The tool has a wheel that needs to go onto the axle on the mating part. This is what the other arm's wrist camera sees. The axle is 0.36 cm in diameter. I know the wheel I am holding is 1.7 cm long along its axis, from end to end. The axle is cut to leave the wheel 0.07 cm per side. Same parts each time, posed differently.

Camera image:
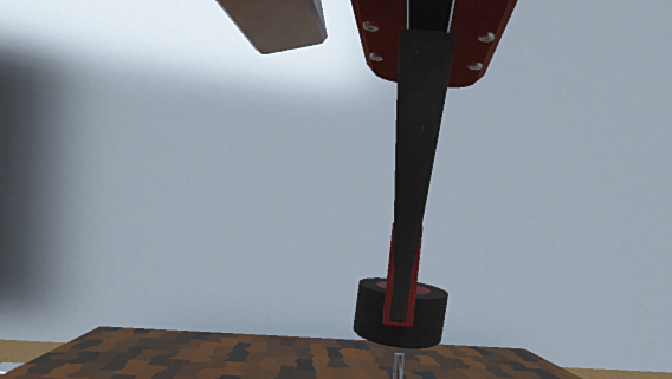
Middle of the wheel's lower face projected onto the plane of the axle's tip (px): (395, 355)

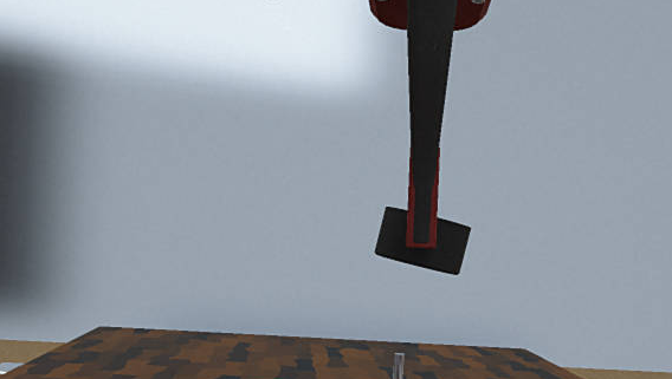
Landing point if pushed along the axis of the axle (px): (409, 354)

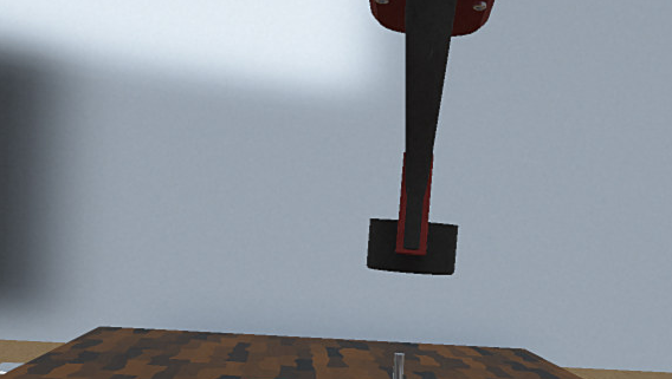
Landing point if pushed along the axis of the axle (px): (403, 354)

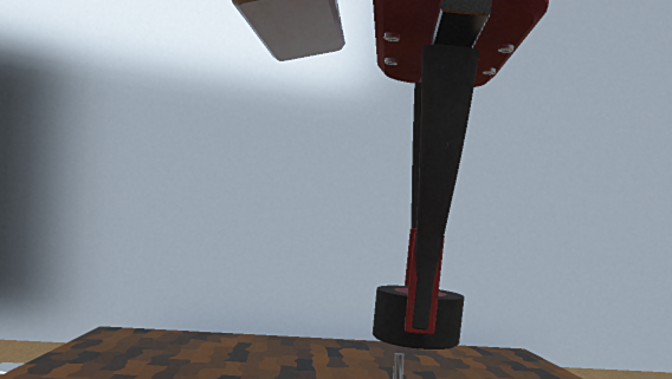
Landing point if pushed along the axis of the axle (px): (414, 355)

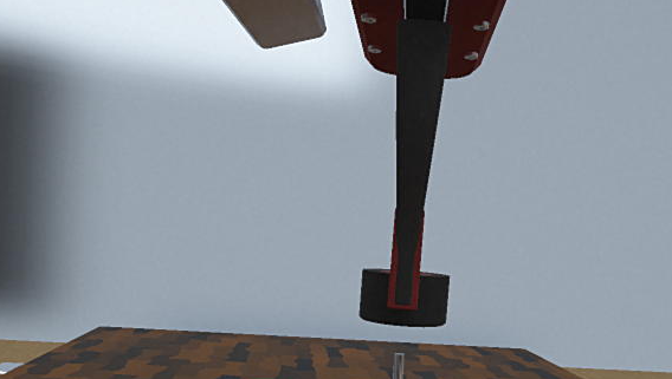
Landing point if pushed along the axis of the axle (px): (399, 353)

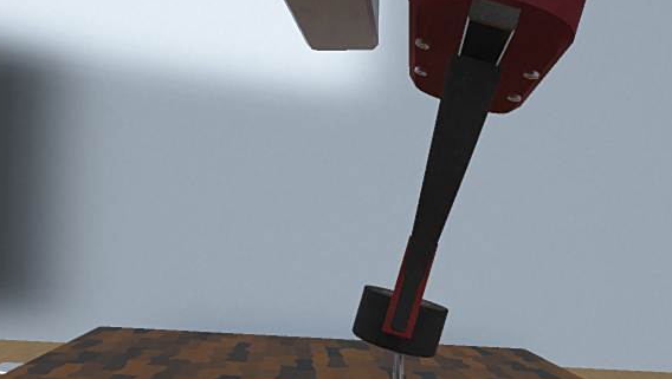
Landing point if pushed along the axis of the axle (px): (392, 353)

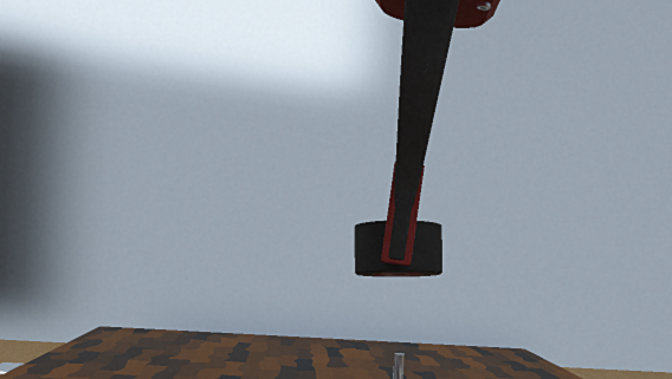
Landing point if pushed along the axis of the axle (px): (392, 353)

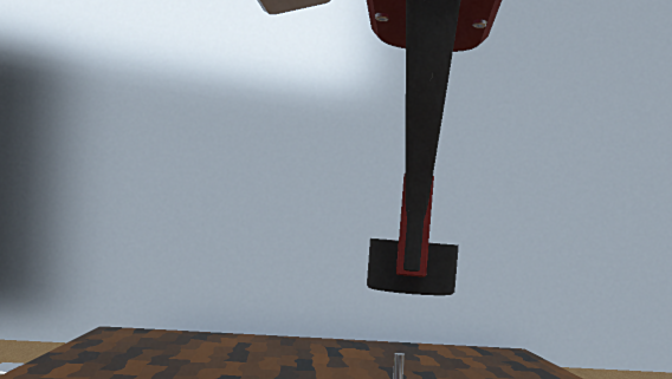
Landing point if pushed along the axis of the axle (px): (405, 355)
